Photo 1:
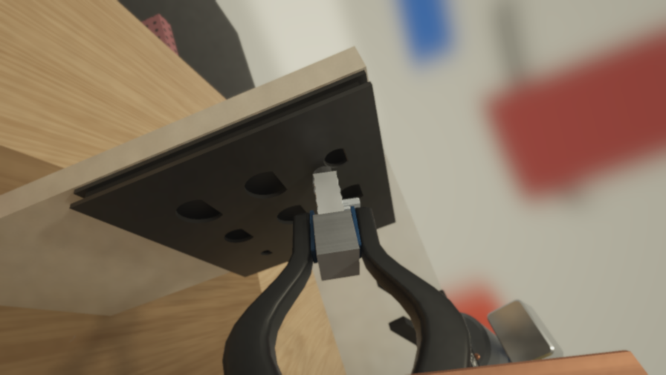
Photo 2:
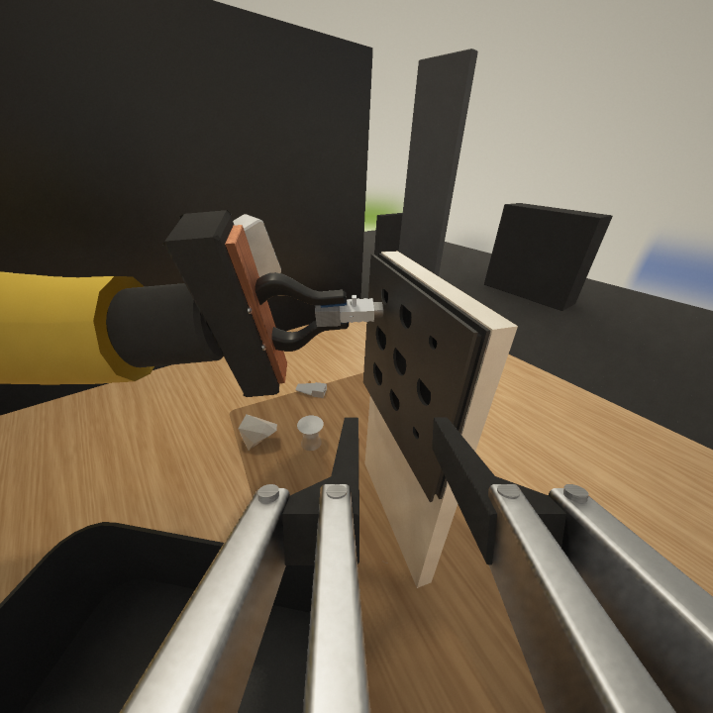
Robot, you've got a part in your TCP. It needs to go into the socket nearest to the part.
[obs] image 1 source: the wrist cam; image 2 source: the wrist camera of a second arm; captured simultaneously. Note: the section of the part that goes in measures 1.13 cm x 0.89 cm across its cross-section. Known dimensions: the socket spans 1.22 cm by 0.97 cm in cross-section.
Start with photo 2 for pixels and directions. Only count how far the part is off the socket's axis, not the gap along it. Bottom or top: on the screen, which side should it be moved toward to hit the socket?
top

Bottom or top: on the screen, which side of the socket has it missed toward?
bottom

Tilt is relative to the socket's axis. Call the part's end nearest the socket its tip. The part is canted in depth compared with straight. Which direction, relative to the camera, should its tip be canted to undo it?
Away from the camera

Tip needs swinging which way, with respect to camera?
Away from the camera.

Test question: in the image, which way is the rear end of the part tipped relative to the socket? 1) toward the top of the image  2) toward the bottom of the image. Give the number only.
1

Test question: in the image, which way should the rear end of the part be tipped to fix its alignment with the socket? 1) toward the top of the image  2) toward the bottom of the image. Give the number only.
2

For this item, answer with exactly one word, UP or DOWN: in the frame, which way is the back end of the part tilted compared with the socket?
UP
